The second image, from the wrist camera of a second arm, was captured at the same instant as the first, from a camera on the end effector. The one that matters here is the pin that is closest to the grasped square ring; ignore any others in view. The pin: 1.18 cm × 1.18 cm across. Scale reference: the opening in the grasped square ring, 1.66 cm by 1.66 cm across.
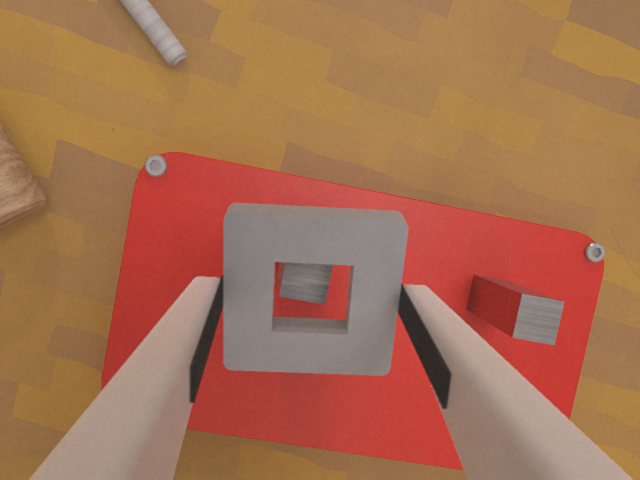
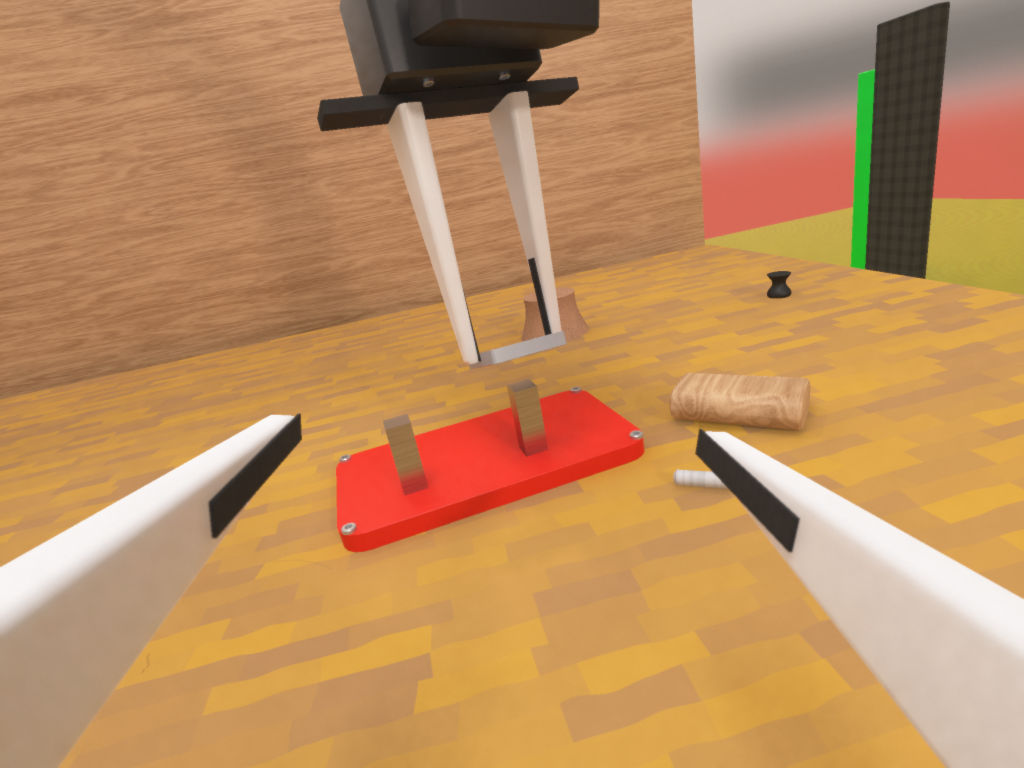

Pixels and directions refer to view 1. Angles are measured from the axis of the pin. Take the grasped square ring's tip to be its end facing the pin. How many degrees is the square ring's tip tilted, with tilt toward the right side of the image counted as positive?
3°
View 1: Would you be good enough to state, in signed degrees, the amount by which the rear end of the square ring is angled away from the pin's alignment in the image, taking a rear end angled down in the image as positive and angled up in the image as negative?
+17°
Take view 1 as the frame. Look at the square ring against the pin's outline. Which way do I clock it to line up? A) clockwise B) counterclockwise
A
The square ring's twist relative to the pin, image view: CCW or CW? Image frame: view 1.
CCW
